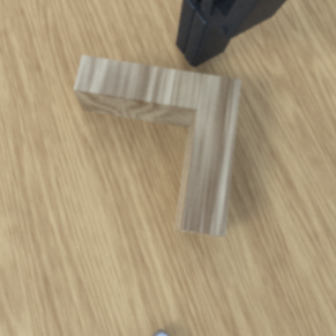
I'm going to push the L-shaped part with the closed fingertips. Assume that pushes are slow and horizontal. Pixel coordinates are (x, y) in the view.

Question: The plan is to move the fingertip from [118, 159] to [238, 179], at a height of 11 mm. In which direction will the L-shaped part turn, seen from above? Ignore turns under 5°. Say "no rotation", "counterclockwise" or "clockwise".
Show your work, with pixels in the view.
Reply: In the view, it goes mostly right.
The center of mass is at [175, 127].
The push's line passes below the center of mass.
Pushing right, below the center of mass, turns it counterclockwise.
Answer: counterclockwise
